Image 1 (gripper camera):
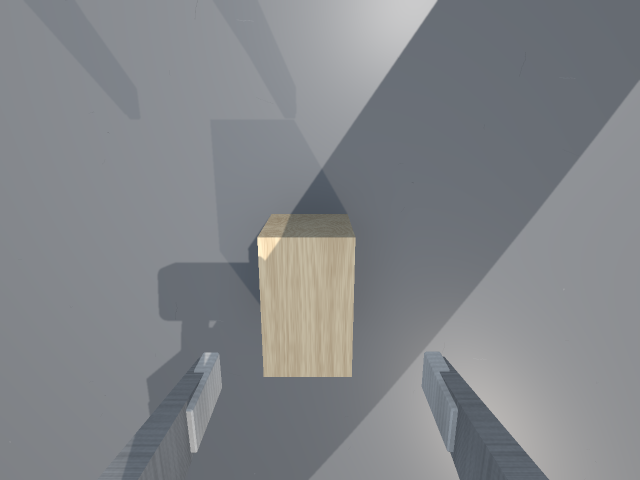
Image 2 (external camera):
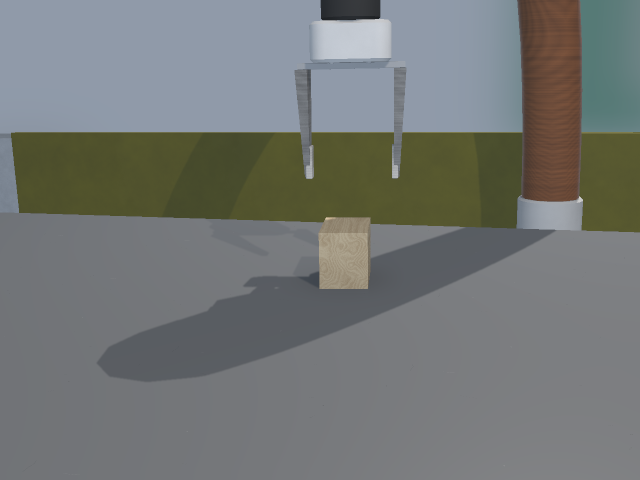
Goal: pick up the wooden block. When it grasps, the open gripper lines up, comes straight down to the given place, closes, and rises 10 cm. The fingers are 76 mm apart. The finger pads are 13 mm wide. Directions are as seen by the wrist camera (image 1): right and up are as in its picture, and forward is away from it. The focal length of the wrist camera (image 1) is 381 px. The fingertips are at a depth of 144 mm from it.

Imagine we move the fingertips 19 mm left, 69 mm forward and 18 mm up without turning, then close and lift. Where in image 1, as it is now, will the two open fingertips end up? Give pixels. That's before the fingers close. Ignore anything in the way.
(219, 295) and (355, 294)

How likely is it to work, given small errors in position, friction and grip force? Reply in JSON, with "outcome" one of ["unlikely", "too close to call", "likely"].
{"outcome": "likely"}

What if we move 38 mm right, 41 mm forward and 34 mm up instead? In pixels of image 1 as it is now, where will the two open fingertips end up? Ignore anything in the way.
(320, 272) and (476, 271)

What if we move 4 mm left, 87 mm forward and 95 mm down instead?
(251, 478) and (376, 478)
